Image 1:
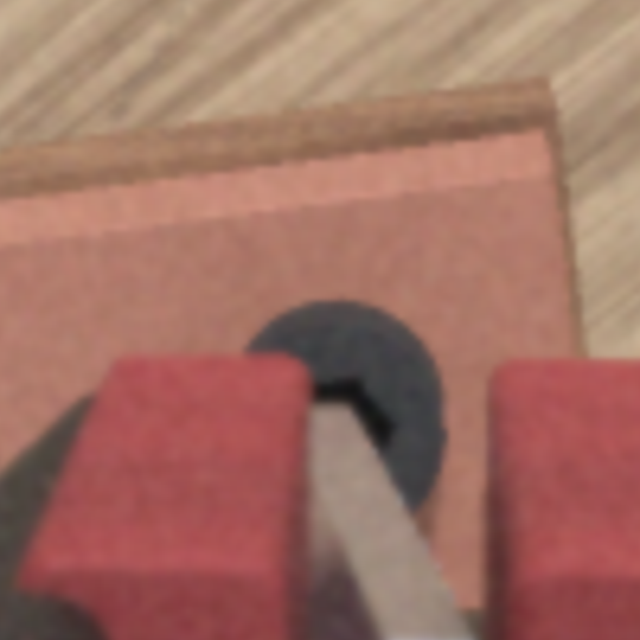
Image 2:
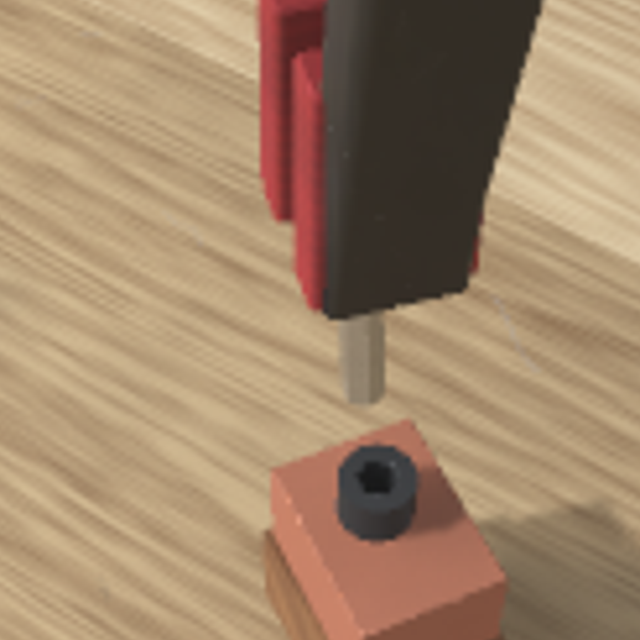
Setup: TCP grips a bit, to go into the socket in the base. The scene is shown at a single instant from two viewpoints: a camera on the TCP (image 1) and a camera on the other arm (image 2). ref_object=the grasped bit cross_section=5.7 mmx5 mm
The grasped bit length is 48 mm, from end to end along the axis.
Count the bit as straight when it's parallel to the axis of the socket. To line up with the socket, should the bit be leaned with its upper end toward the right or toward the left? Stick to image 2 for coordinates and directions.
Its upper end should be leaned toward the right.
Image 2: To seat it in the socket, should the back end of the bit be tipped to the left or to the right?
right
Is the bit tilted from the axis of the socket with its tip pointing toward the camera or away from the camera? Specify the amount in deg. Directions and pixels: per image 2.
toward, 5°
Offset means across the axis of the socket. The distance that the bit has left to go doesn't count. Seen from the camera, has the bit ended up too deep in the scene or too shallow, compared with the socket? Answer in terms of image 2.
Too shallow
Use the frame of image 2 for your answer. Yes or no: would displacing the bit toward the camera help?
No
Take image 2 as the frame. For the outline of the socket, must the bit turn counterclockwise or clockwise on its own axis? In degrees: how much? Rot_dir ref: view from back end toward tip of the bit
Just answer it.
counterclockwise, 8°
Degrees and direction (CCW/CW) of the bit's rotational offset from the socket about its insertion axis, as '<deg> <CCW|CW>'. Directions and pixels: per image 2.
8 CW
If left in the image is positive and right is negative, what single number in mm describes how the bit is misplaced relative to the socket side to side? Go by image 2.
+2.6 mm
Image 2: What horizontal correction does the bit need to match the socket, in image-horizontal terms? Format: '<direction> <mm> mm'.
right 2.6 mm
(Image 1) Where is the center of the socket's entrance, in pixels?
x=333, y=436
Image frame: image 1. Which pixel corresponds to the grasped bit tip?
x=315, y=460
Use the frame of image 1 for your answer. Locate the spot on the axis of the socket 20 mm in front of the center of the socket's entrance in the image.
x=325, y=522
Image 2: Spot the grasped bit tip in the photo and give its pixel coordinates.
x=363, y=393
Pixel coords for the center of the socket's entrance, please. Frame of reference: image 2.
x=378, y=477
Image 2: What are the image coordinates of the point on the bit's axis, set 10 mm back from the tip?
x=361, y=338
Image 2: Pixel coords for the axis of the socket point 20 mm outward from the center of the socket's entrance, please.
x=383, y=388
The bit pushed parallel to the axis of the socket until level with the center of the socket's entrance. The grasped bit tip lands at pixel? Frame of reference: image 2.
x=358, y=484
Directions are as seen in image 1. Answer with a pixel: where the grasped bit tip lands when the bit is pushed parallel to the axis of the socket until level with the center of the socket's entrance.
x=325, y=377
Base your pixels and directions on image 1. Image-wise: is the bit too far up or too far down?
Too far up
